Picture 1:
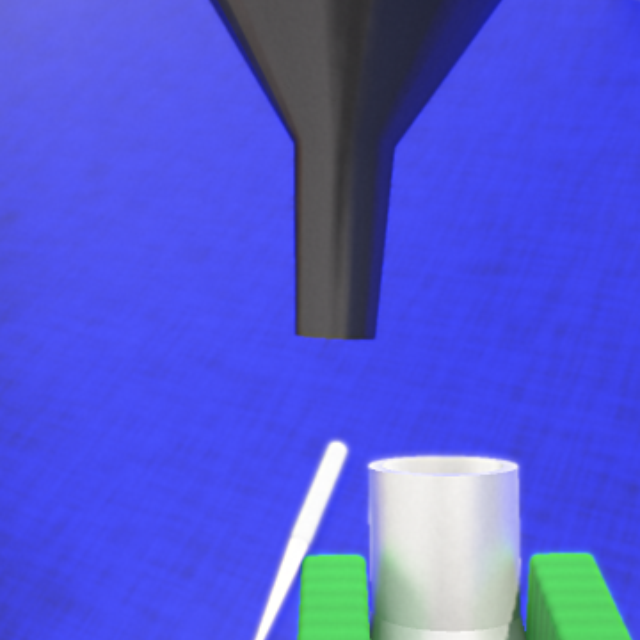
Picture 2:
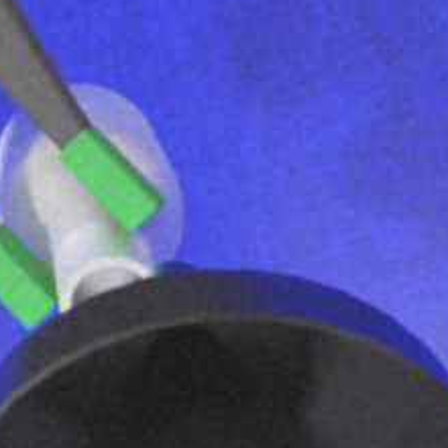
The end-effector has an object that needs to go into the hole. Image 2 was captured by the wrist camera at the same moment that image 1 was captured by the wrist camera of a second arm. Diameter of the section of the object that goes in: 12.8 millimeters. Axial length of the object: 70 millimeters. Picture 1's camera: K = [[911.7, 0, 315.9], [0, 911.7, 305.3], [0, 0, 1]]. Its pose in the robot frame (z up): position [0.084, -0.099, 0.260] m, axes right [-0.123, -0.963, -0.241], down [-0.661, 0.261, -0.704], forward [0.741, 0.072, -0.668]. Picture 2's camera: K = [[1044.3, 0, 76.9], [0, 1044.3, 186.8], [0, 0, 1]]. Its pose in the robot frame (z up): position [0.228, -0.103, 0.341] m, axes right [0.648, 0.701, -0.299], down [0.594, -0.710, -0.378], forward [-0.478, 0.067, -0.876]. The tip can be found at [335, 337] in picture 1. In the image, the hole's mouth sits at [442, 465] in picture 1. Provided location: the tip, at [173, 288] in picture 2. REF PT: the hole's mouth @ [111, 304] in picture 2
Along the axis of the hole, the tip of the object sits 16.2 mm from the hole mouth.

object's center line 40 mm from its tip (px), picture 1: [350, 16]
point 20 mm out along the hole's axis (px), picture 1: [439, 305]
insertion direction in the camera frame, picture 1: [0.01, 1.00, -0.04]
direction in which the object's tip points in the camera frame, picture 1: [-0.05, 1.00, 0.02]
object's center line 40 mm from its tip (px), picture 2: [196, 420]
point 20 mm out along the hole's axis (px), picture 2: [123, 357]
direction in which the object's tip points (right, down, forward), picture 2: [0.01, -0.33, 0.94]
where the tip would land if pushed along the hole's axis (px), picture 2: [159, 250]
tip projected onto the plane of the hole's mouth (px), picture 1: [337, 467]
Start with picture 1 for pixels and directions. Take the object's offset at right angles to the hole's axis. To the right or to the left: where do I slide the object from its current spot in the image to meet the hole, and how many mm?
To the right, 13.2 mm
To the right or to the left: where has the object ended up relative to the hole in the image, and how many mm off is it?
To the left, 13.2 mm
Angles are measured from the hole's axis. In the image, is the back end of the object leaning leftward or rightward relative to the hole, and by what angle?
Rightward, 4°
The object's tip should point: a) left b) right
b
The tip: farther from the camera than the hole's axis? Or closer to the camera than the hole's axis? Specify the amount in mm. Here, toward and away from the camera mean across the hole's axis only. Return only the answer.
closer, 1.8 mm
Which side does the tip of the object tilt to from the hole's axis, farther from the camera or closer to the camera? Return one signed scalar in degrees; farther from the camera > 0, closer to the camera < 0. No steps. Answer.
3
